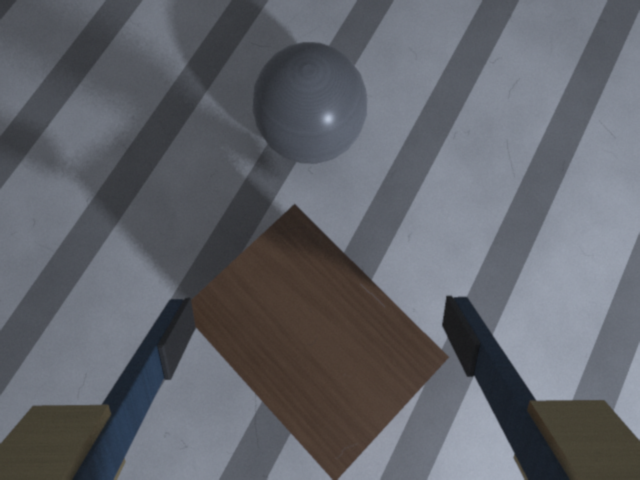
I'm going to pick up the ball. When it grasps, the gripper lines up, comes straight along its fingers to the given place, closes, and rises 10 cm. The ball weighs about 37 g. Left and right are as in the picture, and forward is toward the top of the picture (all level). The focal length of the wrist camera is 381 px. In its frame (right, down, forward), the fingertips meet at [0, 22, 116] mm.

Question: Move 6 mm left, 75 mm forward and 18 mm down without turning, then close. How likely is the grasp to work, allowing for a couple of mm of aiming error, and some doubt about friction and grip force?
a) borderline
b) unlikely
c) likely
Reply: b

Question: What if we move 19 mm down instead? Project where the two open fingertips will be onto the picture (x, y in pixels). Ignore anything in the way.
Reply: [211, 312] and [426, 311]
